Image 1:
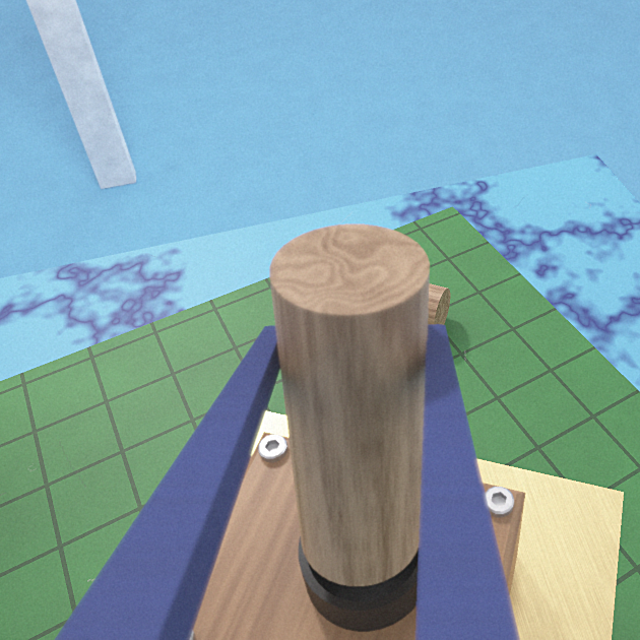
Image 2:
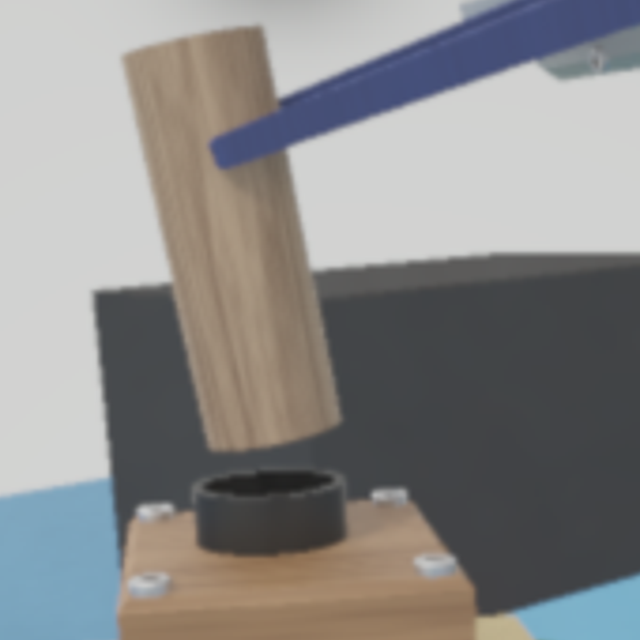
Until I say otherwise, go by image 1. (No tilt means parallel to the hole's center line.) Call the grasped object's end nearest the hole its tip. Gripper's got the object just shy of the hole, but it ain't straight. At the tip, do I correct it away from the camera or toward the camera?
Away
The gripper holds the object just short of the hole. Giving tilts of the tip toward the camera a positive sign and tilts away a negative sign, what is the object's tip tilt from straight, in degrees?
+7°
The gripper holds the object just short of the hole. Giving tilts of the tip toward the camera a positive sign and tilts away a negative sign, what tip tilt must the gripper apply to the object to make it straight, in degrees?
-7°
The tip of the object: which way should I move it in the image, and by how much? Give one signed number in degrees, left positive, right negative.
-4°
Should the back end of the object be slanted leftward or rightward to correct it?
It should be slanted leftward.
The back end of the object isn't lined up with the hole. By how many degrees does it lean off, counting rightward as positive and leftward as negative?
+4°
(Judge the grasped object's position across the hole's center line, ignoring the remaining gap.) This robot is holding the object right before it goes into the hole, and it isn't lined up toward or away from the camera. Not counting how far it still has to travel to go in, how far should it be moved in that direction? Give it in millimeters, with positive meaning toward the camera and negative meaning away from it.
-1.8 mm
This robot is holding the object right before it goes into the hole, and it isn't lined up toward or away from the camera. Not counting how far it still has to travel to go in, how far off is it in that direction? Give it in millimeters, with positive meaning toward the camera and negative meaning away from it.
+1.8 mm
